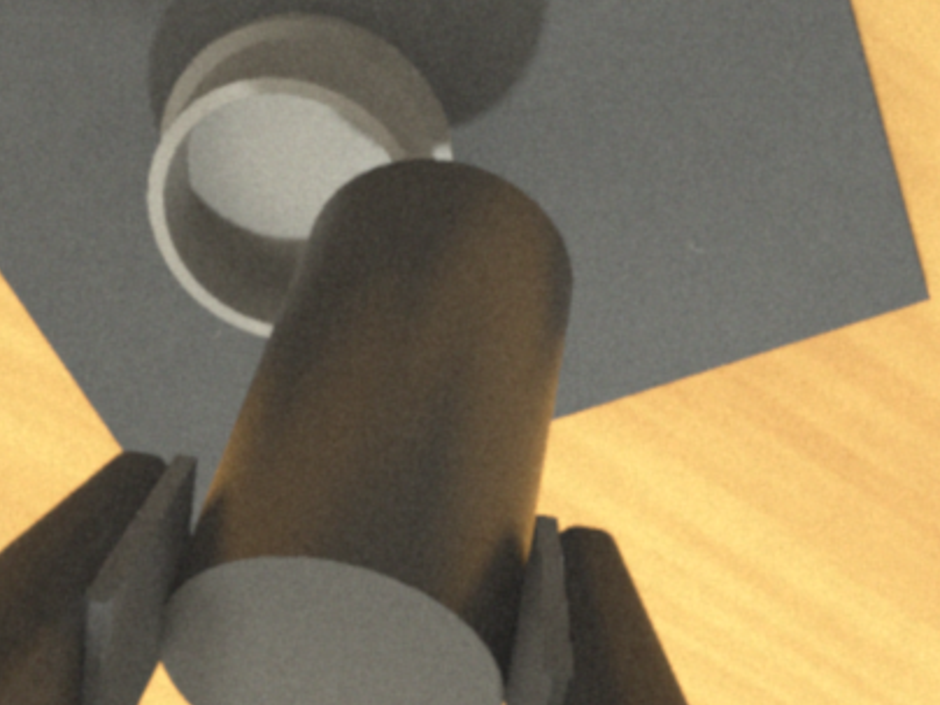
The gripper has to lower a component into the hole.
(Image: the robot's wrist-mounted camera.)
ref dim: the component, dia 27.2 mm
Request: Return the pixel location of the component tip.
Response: (438, 278)

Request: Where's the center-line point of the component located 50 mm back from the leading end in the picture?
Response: (330, 667)

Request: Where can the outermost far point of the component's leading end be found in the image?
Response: (401, 372)

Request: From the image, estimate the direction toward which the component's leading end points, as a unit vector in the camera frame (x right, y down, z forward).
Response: [0.18, -0.74, 0.65]

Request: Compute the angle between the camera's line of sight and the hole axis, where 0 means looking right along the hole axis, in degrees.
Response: 28°

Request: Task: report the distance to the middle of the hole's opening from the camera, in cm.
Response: 16.1 cm

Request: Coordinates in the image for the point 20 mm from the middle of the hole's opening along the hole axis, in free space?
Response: (249, 303)

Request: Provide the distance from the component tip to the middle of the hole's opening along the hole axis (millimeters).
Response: 17.4 mm

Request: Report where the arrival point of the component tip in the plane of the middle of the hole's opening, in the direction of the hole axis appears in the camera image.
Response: (454, 203)

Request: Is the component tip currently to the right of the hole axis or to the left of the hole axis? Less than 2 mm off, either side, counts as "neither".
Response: right

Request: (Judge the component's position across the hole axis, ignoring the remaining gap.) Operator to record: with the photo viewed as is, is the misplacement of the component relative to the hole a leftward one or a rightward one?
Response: Rightward

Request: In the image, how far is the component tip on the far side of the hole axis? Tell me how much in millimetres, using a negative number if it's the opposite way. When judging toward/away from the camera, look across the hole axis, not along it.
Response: -8.3

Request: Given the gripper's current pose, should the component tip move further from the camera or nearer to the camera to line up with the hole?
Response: further

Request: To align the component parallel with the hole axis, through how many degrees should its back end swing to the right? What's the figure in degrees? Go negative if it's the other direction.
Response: 1

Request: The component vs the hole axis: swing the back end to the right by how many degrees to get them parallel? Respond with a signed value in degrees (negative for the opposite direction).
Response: 1

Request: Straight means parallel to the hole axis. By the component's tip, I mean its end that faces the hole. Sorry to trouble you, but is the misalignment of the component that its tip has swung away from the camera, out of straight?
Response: No
